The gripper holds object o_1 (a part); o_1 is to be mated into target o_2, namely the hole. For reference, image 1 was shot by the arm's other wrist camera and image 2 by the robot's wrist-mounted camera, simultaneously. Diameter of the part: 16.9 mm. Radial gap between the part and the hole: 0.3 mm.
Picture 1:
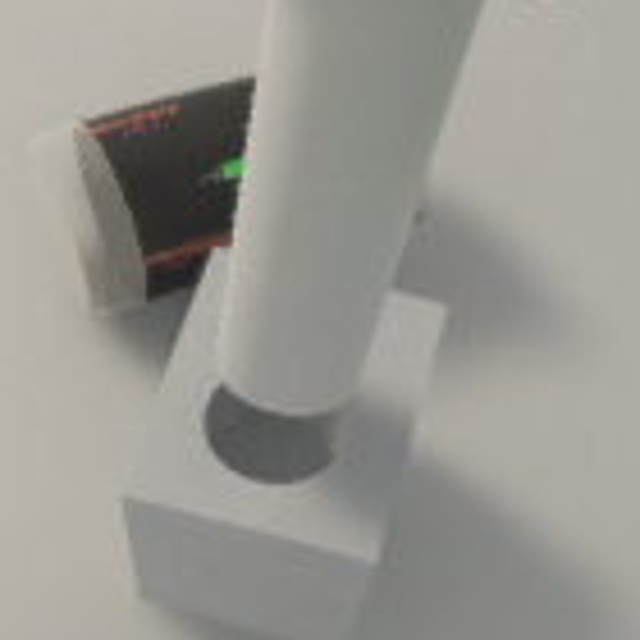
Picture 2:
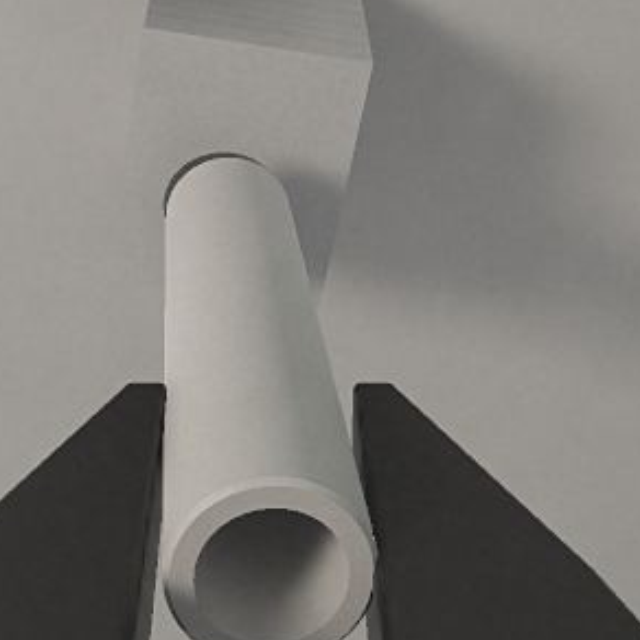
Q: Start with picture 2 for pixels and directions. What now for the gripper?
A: Tilt the part's rear end 3 degrees left and 10 degrees away from the camera, pivoting on its tip. Move the part 1 mm left and 4 mm away from the camera. Then guide it straight in.
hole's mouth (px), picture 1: [274, 423]
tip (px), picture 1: [288, 361]
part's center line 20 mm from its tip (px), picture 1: [317, 240]
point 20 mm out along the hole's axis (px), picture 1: [284, 336]
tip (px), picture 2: [228, 217]
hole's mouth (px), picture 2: [224, 206]
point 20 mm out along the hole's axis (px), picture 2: [220, 281]
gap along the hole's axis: 9 mm
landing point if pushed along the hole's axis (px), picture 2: [229, 184]
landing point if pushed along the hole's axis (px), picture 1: [284, 400]

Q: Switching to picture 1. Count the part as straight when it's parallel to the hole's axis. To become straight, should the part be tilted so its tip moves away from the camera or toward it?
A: It should be tilted so its tip moves away from the camera.
